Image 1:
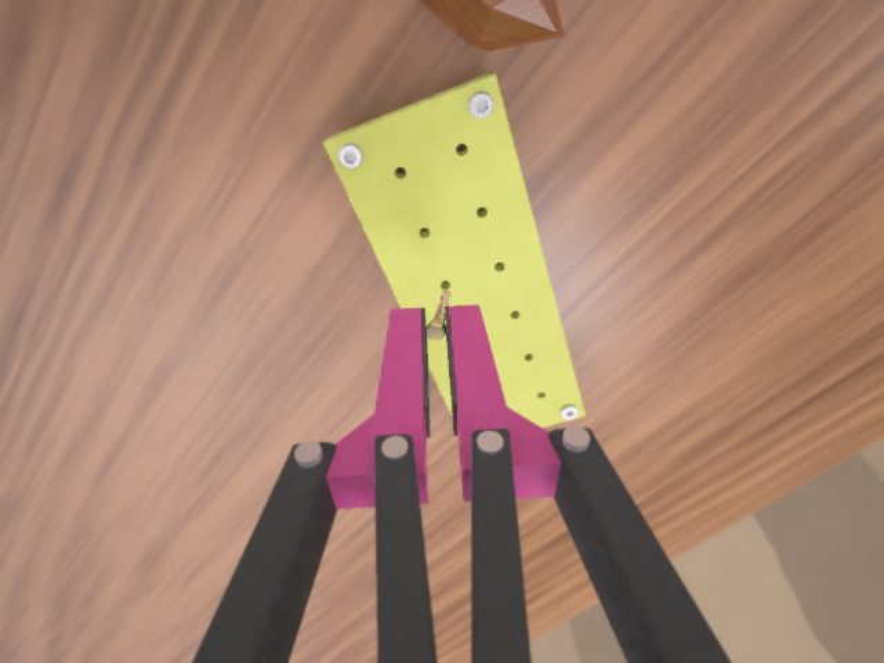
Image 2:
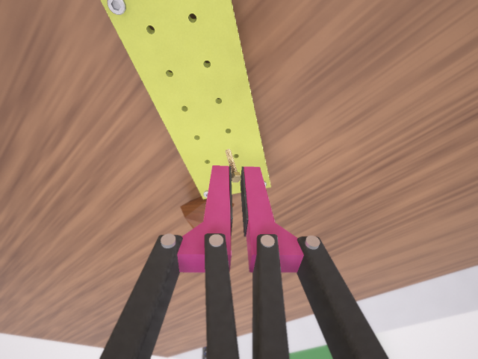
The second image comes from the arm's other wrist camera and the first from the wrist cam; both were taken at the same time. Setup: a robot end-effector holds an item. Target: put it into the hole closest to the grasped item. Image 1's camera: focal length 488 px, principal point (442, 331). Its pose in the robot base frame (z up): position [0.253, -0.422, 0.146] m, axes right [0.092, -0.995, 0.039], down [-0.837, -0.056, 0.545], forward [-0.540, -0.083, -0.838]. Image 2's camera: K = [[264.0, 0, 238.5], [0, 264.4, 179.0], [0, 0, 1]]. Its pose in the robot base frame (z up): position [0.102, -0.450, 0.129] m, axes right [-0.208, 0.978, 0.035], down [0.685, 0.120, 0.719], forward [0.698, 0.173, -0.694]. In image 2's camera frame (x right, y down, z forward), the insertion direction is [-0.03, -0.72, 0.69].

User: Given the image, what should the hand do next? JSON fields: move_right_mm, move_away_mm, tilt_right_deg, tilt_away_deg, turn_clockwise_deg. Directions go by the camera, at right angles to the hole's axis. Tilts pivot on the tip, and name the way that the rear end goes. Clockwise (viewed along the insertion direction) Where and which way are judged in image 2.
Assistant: {"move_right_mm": 0.2, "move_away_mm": -3.6, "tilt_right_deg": -11, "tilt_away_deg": -1, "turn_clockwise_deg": 0}
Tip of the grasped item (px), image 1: (447, 293)
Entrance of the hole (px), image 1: (445, 285)
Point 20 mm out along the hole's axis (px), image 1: (448, 319)
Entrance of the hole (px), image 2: (228, 131)
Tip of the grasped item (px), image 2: (227, 150)
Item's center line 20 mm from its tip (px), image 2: (236, 179)
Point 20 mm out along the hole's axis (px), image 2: (228, 155)
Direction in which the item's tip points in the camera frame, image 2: [-0.22, -0.72, 0.66]
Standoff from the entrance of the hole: 12.1 mm
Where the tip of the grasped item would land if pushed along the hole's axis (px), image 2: (227, 136)
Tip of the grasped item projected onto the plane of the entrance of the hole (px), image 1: (445, 274)
